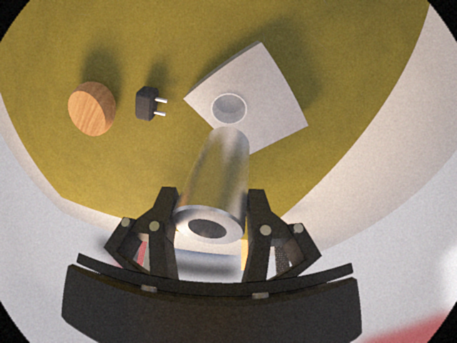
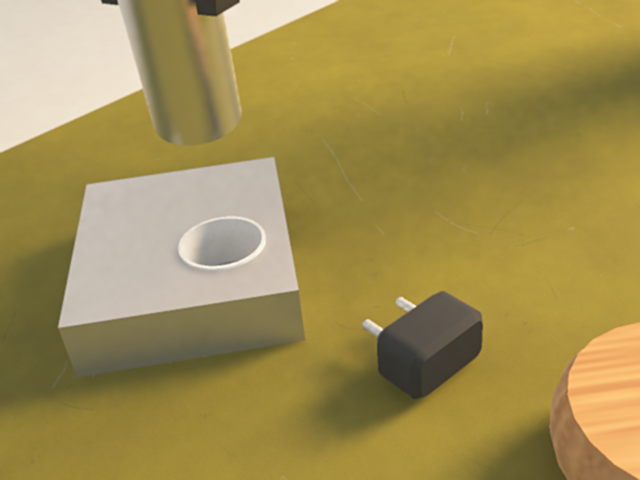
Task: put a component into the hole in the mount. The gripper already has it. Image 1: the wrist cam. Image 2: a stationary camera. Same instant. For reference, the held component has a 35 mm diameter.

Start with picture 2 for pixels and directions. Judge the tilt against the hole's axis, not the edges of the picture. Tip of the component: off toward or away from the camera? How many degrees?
Away, 10.3°
